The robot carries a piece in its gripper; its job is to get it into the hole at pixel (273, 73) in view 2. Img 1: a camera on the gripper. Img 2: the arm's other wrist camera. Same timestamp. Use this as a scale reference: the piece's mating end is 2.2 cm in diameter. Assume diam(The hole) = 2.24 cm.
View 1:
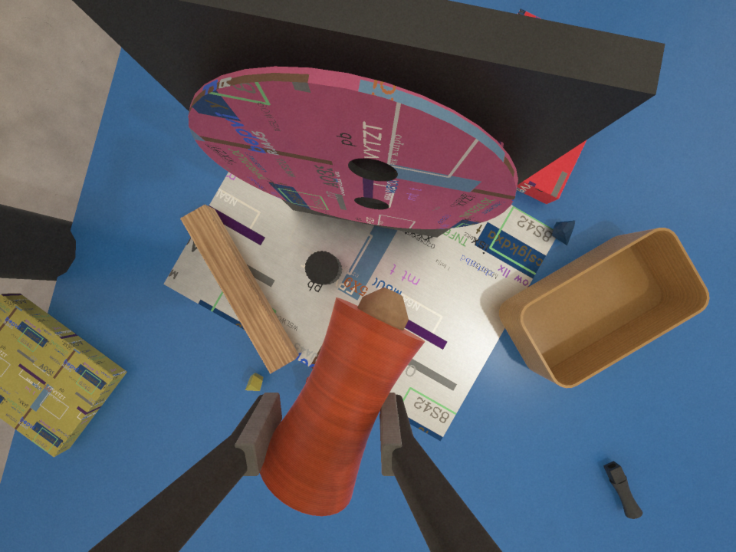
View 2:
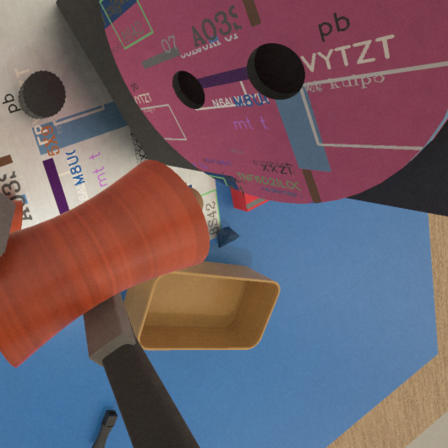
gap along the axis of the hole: 50.8 mm
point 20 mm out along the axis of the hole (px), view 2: [232, 106]
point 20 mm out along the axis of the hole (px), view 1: [364, 215]
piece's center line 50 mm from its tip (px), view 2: [77, 258]
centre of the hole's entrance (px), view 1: [372, 170]
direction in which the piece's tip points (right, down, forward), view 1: [0.44, -0.90, 0.06]
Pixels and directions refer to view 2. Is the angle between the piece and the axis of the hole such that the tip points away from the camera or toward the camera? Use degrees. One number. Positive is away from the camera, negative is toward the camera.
11
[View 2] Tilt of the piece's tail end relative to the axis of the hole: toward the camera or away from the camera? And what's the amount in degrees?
toward, 11 deg
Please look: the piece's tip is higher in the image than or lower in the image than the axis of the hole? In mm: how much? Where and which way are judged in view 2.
lower, 17.1 mm
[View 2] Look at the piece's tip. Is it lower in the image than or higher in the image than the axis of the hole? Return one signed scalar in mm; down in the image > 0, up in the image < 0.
17.1
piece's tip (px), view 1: [393, 291]
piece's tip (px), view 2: [194, 198]
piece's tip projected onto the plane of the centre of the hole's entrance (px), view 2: [294, 115]
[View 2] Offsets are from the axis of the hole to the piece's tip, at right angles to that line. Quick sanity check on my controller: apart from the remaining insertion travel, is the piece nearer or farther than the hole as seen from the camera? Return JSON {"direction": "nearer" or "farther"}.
{"direction": "farther"}
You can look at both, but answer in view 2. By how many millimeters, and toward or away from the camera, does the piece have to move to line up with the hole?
7.2 mm toward the camera.
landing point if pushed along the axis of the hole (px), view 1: [414, 176]
